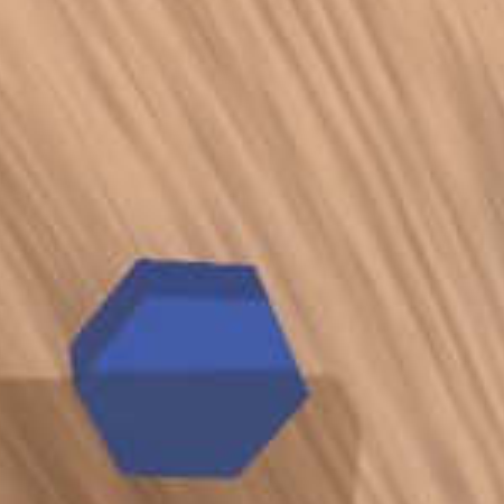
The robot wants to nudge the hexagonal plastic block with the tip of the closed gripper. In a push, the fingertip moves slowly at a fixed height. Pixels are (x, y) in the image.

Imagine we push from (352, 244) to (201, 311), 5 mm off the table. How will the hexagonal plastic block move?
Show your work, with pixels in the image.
In the image, it goes mostly left.
The center of mass is at (188, 371). Projected to the push's height, it's at (186, 365).
The push's line passes above the center of mass.
Pushing left, above the center of mass, turns it counterclockwise.
Answer: It slides, and turns counterclockwise by about 25° (seen from above).
